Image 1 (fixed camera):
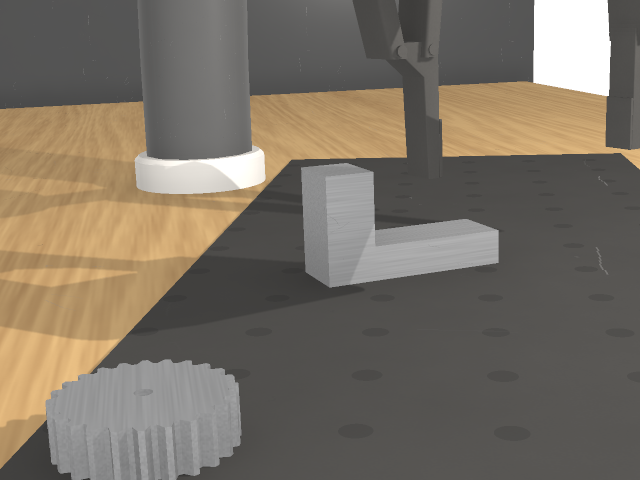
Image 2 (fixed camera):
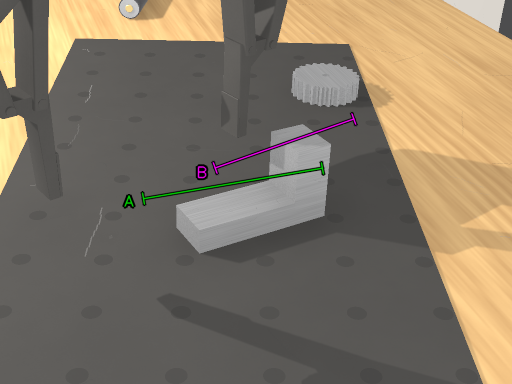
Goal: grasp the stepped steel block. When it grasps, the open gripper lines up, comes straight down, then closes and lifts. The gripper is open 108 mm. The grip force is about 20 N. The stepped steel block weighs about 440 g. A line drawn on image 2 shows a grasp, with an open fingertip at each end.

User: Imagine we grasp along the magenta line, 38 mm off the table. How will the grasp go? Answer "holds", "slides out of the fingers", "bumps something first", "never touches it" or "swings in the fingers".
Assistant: holds
